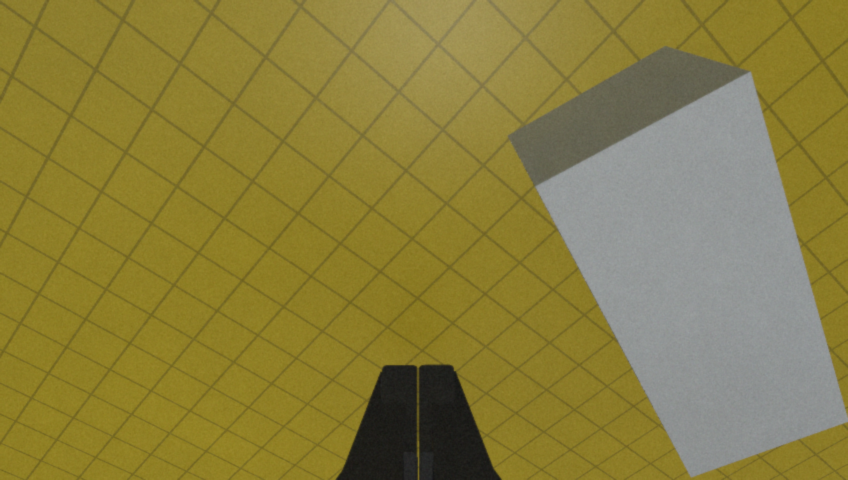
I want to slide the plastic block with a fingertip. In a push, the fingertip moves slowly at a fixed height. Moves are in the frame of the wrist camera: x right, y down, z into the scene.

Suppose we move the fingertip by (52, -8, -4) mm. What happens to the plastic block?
It slides, and turns counterclockwise by about 30° (seen from above).
